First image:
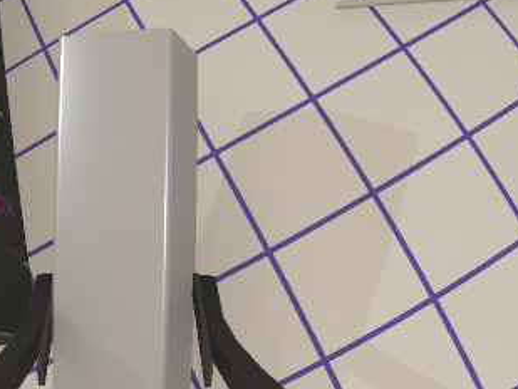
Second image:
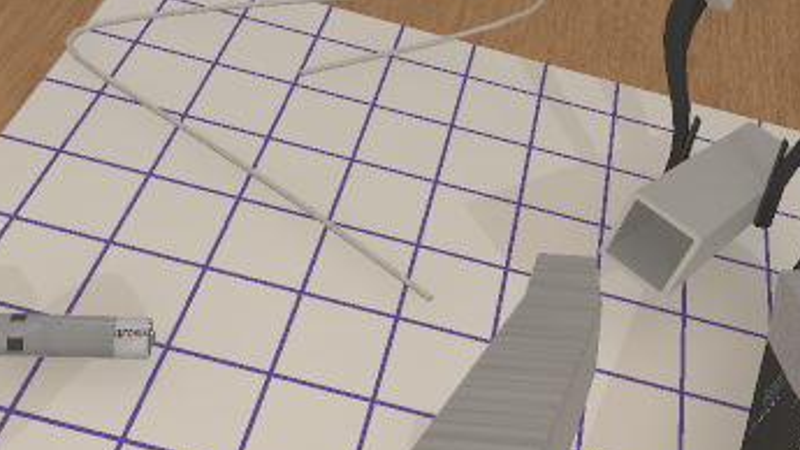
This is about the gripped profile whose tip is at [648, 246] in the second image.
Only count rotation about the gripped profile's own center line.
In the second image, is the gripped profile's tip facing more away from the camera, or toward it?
toward

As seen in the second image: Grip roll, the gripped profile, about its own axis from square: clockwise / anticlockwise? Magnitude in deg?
clockwise, 19°
